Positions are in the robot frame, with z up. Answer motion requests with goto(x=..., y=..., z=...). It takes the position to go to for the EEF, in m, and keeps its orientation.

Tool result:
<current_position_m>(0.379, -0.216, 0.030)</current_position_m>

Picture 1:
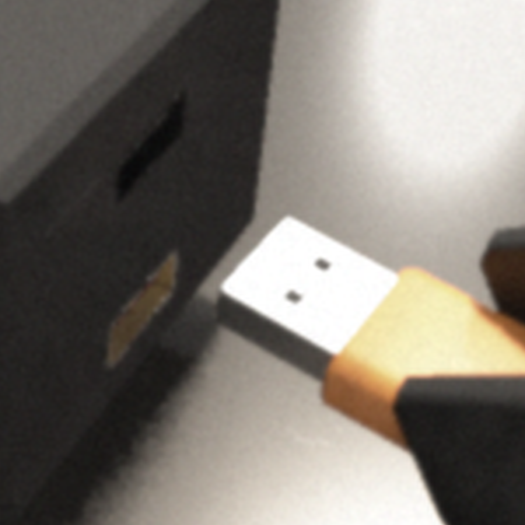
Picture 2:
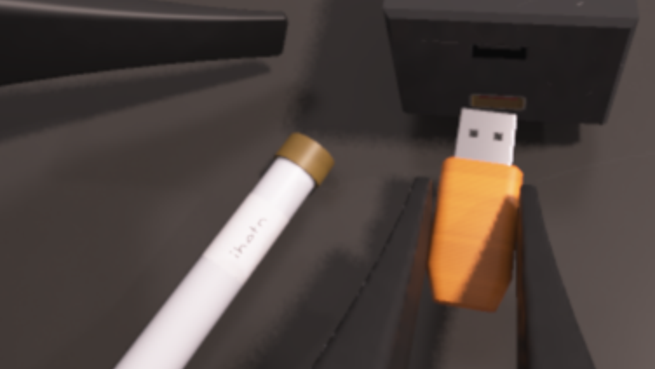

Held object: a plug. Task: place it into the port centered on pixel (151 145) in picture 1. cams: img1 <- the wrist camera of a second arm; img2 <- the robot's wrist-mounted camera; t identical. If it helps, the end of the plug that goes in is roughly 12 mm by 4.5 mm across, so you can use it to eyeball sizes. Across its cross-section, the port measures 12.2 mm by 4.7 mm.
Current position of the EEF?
(0.379, -0.216, 0.030)
